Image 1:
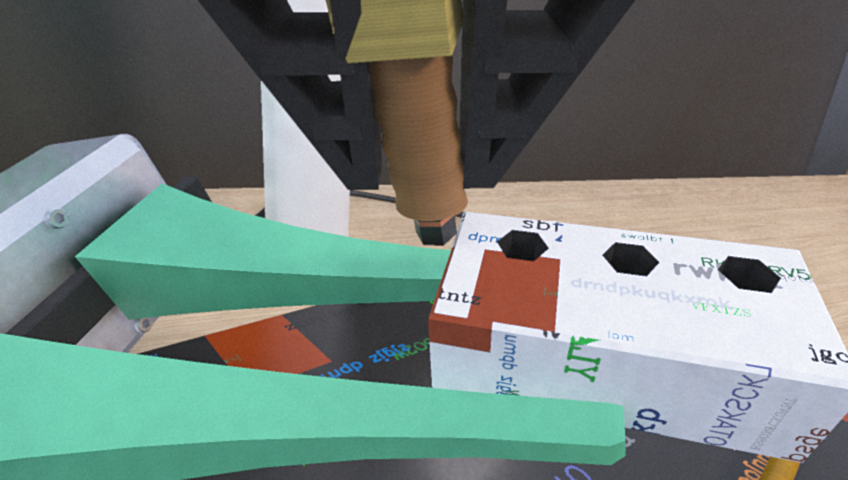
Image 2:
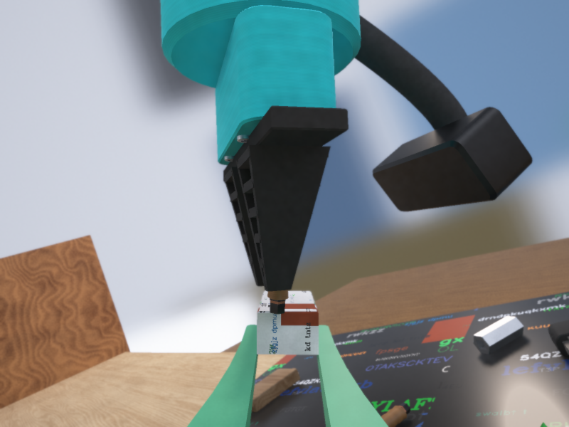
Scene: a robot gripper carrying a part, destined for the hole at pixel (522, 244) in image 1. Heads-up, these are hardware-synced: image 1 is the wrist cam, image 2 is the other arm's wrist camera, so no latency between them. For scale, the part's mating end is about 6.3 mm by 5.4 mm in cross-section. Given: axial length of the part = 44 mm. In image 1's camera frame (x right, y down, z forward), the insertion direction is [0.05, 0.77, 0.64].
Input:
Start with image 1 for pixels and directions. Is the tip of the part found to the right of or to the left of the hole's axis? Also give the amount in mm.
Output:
left, 12.6 mm
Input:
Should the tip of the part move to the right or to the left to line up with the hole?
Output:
right
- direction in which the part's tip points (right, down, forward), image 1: [0.14, 0.75, 0.65]
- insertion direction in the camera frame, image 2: [-0.01, 1.00, -0.02]
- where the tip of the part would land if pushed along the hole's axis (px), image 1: x=436, y=236
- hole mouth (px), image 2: x=276, y=306
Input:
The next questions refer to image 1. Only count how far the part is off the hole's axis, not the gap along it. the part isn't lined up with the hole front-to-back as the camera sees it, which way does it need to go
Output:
forward, toward the camera
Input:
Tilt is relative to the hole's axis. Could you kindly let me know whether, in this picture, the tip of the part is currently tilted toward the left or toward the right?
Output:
The tip is tilted toward the right.
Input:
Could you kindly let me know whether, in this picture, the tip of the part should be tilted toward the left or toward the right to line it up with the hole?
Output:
The tip should be tilted toward the left.
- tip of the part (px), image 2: x=277, y=311
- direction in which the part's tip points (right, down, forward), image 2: [-0.06, 1.00, 0.06]
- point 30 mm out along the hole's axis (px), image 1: x=544, y=30
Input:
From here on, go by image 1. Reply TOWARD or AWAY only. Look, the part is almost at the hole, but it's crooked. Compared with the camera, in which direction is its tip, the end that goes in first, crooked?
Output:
AWAY
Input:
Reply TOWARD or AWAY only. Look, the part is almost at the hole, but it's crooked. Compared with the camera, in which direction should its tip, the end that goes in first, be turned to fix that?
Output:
TOWARD
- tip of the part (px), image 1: x=436, y=234
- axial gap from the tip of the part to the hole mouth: 0.4 mm
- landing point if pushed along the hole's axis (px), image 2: x=277, y=313
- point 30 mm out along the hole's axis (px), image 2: x=276, y=230
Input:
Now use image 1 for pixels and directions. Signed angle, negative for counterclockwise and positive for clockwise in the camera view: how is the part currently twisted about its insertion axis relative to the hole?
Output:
-4°
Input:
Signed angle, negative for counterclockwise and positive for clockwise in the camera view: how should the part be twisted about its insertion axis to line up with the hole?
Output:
4°
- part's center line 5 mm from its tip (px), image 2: x=277, y=298
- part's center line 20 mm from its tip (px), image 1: x=416, y=112
